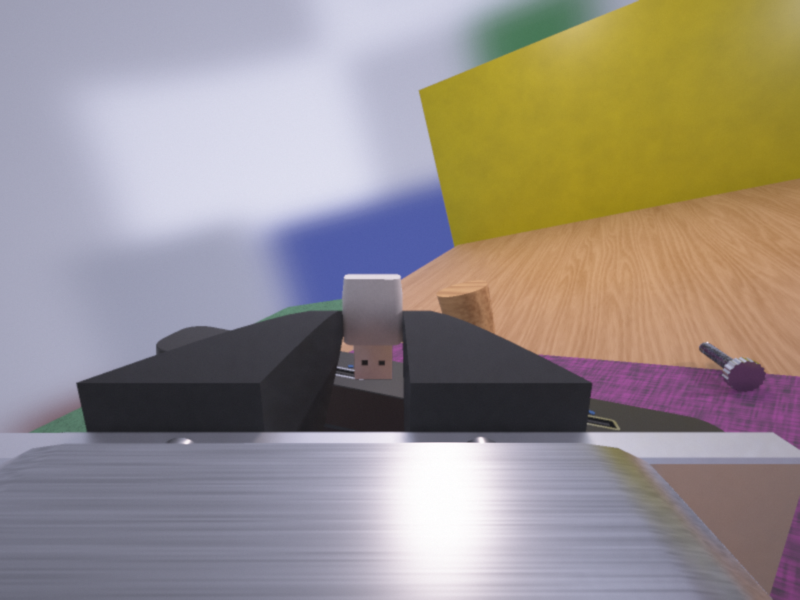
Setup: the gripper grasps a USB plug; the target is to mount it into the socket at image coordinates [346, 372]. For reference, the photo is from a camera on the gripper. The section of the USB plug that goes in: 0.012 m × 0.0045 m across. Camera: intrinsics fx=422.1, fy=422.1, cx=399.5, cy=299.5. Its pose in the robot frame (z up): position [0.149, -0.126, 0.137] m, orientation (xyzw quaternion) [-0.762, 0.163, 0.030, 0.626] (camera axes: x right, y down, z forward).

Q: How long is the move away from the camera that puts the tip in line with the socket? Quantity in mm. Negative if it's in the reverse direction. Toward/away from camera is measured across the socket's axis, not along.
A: 14.3
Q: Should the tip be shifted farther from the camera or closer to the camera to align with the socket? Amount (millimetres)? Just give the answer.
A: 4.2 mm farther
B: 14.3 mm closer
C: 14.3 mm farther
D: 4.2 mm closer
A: C
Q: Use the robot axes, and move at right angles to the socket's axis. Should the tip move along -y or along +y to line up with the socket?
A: +y
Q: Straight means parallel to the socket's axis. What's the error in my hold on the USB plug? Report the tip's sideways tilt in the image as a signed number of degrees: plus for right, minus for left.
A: 7°
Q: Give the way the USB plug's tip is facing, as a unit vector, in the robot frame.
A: [-0.24, 0.10, -0.97]
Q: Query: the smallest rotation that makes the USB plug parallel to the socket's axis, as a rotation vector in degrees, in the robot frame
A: [3, 7, 0]
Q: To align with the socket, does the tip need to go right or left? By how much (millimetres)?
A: 9.2 mm left
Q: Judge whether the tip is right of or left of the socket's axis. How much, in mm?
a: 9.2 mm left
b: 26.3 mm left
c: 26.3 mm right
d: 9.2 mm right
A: d
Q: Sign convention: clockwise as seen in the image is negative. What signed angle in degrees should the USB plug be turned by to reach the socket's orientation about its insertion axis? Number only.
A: -10
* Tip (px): (373, 376)
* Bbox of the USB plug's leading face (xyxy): [354, 373, 392, 379]
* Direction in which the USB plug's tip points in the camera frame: [0.00, 0.96, 0.26]
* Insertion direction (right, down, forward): [-0.13, 0.95, 0.28]
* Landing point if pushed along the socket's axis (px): (371, 395)
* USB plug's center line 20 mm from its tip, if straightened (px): (381, 317)
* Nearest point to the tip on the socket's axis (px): (348, 355)
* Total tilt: 7 degrees
